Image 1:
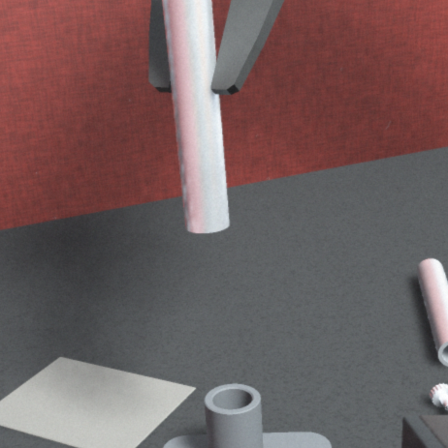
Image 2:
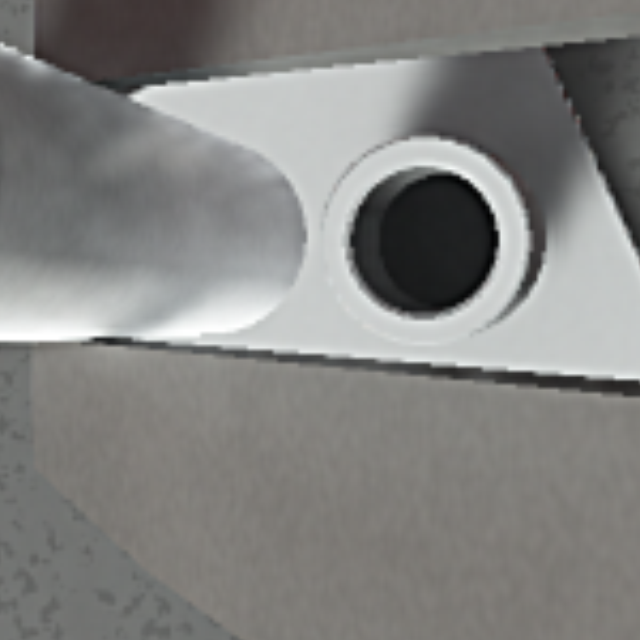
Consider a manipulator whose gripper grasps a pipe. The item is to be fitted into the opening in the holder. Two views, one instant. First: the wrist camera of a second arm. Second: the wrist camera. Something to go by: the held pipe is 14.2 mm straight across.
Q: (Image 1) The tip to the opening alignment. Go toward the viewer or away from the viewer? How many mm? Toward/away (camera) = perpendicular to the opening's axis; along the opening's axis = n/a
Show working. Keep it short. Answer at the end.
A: Tip at x=207, y=225, opening at x=232, y=397
Gap along the axis ≈ 70.2 mm
Pushed straight in, it lands at x=221, y=409
Its miss has a component of 11.0 px toward the viewer
Scale that way ≈ 1.47 px/mm
Offset = 11.0 / 1.47 = 7.5 mm
=> Away, 7.5 mm
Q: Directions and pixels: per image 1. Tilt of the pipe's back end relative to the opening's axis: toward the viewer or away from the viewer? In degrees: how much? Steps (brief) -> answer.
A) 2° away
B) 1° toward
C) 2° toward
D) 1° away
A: Tip at x=207, y=225
50 mm back along its center line: x=192, y=66
If it were straight, that would be at x=195, y=66
The difference has a component of 0.8 px away from the viewer
At about 0.58 px/mm, that's 0.8 / 0.58 = 1.4 mm
Its back end leans asin(1.4 / 50) = 2° that way, so its tip points toward the viewer
=> A
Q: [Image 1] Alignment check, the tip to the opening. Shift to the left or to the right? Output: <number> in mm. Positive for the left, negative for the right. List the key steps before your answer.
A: Tip at x=207, y=225, opening at x=232, y=397
Gap along the axis ≈ 70.2 mm
Pushed straight in, it lands at x=221, y=409
Its miss has a component of 11.8 px to the left
Scale that way ≈ 2.75 px/mm
Offset = 11.8 / 2.75 = 4.3 mm
=> -4.3
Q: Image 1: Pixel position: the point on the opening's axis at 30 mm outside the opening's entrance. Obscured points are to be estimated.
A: x=227, y=325
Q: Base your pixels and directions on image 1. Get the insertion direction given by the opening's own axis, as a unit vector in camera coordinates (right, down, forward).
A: [0.07, 0.89, 0.45]
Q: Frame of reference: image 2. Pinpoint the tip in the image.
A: x=210, y=237
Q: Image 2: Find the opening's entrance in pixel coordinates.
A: x=423, y=240
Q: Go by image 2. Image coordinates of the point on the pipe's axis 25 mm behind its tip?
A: x=147, y=225
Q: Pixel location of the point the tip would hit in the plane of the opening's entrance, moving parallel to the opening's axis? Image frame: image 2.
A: x=336, y=238
